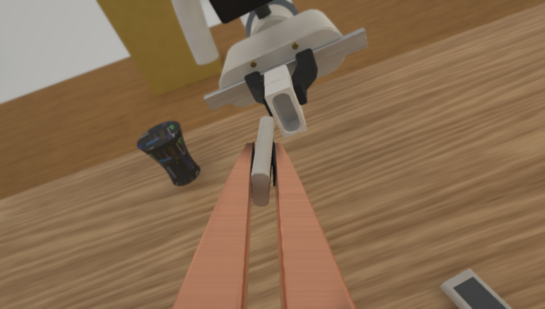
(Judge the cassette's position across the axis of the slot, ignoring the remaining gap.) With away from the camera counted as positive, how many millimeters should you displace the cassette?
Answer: -4.8 mm
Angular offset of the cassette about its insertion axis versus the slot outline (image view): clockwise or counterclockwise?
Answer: clockwise
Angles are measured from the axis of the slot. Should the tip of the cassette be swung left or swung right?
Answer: It should be swung left.
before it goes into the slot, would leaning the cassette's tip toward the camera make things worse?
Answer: yes
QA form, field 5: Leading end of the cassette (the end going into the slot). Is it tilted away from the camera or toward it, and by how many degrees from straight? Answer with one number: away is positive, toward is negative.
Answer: -2°
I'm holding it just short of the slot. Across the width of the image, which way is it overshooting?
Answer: To the left.
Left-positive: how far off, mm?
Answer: 12.5 mm
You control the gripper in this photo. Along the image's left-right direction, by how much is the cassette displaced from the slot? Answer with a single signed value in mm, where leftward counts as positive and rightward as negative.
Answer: +12.5 mm
